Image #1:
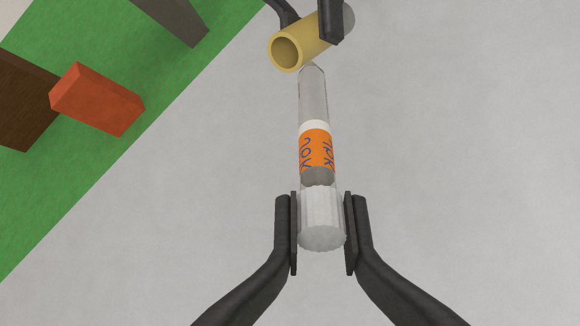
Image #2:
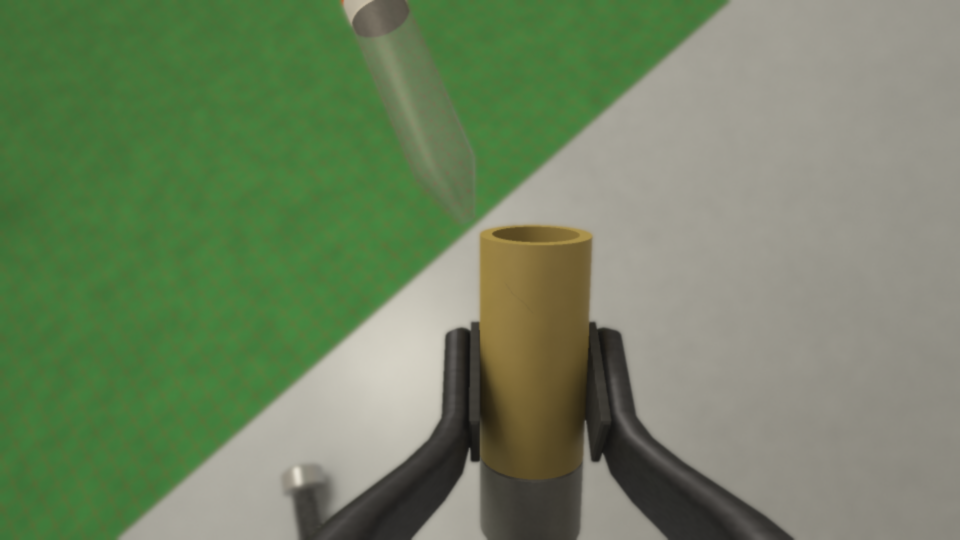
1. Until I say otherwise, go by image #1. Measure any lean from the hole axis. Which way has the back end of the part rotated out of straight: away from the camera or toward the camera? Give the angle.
Toward the camera, 20°

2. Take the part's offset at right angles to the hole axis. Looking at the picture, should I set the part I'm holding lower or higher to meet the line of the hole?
higher

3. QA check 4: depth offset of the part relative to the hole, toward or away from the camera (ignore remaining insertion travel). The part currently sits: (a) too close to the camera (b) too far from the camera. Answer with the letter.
a

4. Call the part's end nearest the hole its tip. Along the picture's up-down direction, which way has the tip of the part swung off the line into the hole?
Upward
